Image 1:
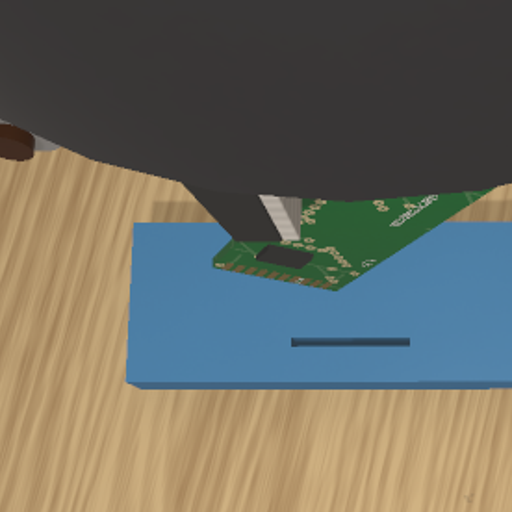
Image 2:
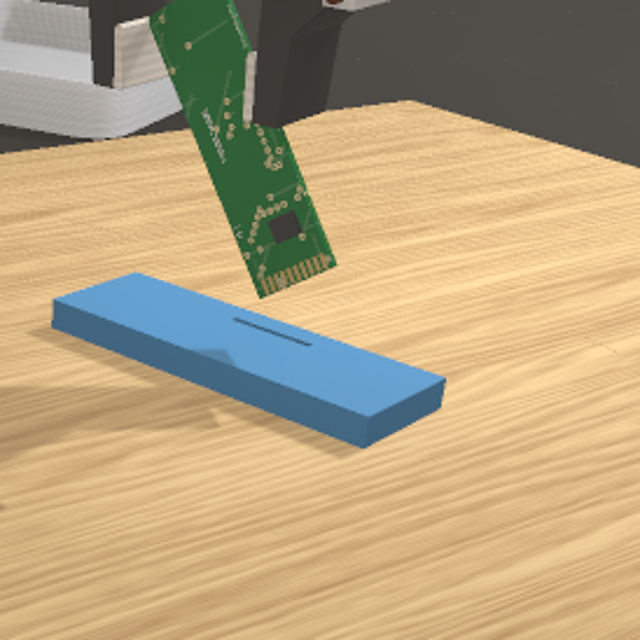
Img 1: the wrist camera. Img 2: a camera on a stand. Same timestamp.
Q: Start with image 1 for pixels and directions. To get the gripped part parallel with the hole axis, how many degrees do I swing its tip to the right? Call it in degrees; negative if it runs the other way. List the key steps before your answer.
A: Tip at (276, 276)
30 mm back along its center line: (350, 217)
If it were straight, that would be at (226, 209)
The difference has a component of 115.9 px to the right
At about 6.85 px/mm, that's 115.9 / 6.85 = 16.9 mm
Its back end leans asin(16.9 / 30) = 34° that way, so its tip points to the left
Answer: +34

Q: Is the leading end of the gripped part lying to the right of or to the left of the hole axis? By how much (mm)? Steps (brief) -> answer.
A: Tip at (276, 276), hole at (350, 342)
Gap along the axis ≈ 17.2 mm
Pushed straight in, it lands at (297, 303)
Its miss has a component of 54.2 px to the left
Scale that way ≈ 5.08 px/mm
Offset = 54.2 / 5.08 = 10.7 mm
Answer: 10.7 mm left

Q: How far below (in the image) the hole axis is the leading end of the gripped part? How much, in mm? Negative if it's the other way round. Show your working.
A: Tip at (276, 276), hole at (350, 342)
Gap along the axis ≈ 17.2 mm
Pushed straight in, it lands at (297, 303)
Its miss has a component of 38.4 px toward the top of the picture
Scale that way ≈ 4.96 px/mm
Offset = 38.4 / 4.96 = 7.7 mm
Answer: -7.7

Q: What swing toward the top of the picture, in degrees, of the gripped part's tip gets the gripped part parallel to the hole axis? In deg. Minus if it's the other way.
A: +2

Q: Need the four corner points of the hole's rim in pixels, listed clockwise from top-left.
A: (291, 337), (410, 337), (410, 346), (291, 347)

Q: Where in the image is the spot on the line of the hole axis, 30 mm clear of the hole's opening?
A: (322, 297)

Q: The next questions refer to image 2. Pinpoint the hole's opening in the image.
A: (271, 332)

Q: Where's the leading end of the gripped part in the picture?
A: (297, 283)

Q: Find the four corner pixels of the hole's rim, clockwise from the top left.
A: (231, 319), (236, 317), (313, 344), (308, 346)

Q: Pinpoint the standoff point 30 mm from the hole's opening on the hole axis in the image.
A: (286, 211)

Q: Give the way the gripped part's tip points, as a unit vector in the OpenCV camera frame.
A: [0.39, 0.91, 0.11]

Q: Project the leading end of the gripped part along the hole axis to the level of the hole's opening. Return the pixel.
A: (288, 352)

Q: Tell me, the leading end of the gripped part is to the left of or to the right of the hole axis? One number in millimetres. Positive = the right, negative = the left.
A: +4.7

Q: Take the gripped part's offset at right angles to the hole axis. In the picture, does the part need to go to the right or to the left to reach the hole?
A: It needs to go to the left.
